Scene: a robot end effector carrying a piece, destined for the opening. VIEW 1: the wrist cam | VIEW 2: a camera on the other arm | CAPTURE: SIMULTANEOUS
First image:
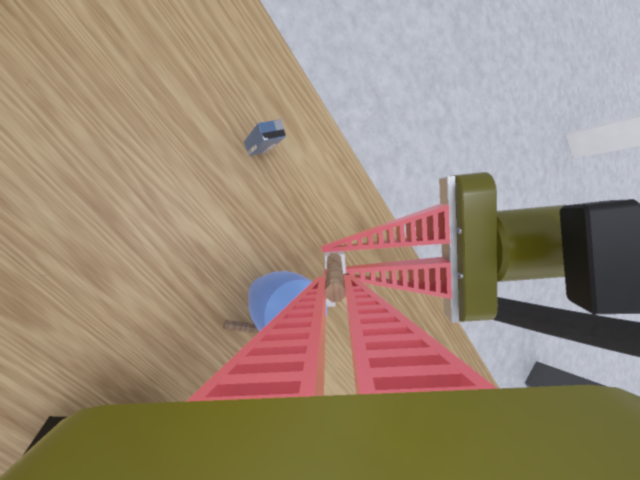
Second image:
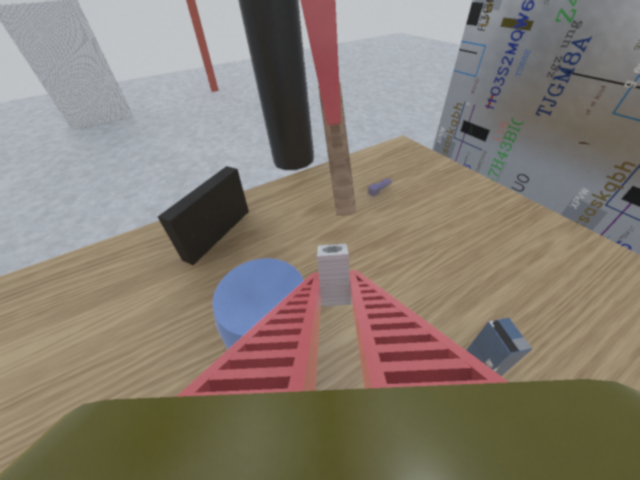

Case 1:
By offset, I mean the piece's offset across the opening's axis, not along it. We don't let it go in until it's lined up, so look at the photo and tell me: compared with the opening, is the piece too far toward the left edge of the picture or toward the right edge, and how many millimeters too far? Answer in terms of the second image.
Toward the right edge, 8 mm
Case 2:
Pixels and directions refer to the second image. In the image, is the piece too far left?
No
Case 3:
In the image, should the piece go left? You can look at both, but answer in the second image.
Yes
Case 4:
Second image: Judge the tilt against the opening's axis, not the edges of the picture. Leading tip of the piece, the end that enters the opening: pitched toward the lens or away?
Toward the lens
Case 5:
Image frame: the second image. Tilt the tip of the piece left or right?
Left
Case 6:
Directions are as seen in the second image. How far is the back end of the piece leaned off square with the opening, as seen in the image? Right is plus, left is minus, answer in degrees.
-4°
